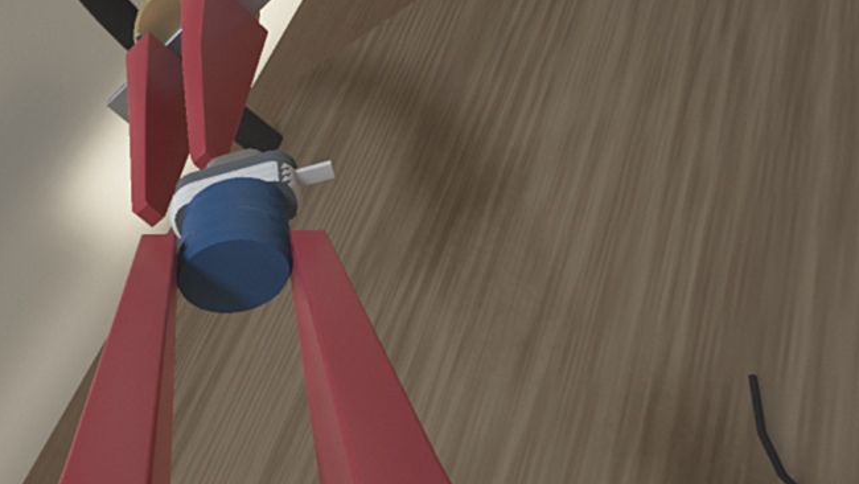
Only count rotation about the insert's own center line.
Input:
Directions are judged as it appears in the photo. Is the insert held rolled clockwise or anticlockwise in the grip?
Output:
anticlockwise

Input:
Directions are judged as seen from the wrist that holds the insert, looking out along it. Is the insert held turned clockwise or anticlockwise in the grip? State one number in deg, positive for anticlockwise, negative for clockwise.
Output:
16

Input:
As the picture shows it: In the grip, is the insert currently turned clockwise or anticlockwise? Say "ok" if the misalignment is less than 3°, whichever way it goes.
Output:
anticlockwise

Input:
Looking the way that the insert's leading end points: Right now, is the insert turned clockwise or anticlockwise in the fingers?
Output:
anticlockwise
